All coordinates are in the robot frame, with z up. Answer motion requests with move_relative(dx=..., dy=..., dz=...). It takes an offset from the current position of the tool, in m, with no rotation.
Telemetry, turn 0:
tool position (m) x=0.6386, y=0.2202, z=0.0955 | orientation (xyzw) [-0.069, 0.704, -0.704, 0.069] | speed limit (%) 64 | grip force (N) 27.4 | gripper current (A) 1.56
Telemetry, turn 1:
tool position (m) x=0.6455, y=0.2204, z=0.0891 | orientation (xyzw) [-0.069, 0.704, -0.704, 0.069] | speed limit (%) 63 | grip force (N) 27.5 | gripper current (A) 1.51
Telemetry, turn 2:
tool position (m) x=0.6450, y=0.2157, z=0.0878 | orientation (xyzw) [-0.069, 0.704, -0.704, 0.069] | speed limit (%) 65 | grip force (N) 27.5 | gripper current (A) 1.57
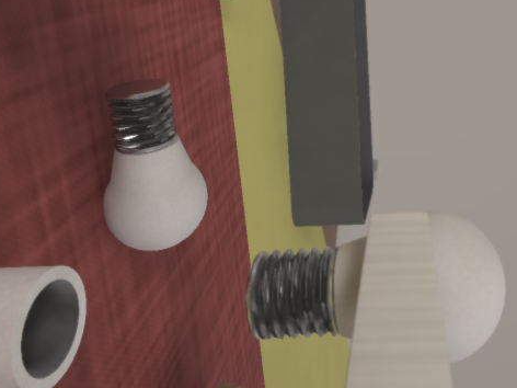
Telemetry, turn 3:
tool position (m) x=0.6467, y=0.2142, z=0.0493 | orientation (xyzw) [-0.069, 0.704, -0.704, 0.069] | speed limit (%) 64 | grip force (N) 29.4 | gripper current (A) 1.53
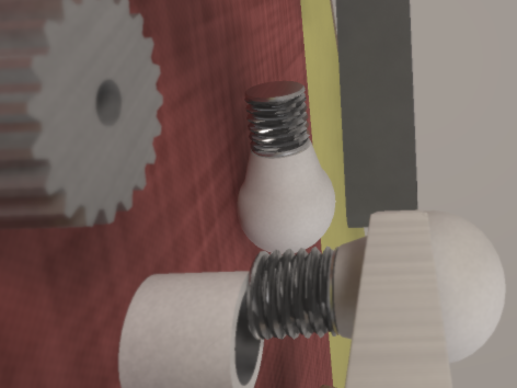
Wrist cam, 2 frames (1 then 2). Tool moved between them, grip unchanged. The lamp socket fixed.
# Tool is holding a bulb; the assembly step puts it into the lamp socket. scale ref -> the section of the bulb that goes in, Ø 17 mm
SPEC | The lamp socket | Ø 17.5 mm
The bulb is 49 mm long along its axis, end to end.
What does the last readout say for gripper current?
1.53 A
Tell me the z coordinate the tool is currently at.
0.0493
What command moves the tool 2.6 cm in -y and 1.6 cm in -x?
move_relative(dx=-0.0160, dy=-0.0260, dz=0.0000)
